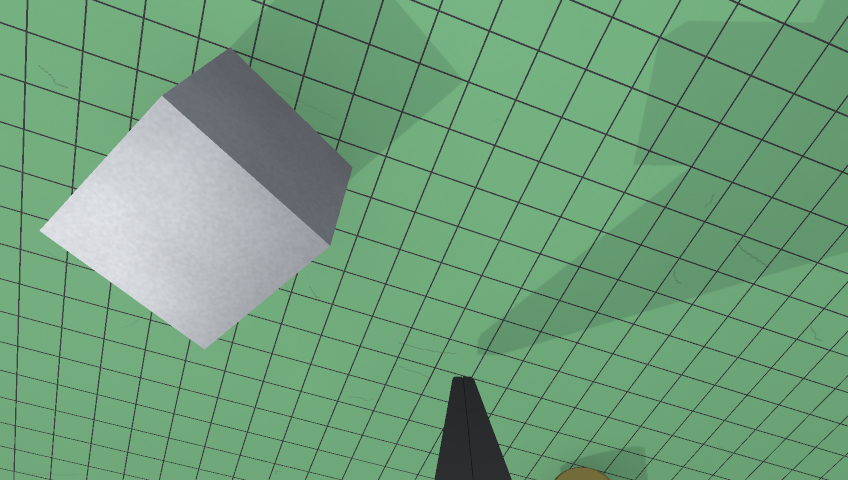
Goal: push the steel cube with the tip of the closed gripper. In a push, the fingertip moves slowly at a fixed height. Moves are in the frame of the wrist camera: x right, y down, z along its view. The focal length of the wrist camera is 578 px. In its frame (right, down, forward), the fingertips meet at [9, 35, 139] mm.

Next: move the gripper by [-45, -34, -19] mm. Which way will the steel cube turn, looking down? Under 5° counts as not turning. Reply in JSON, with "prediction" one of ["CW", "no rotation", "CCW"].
{"prediction": "CW"}
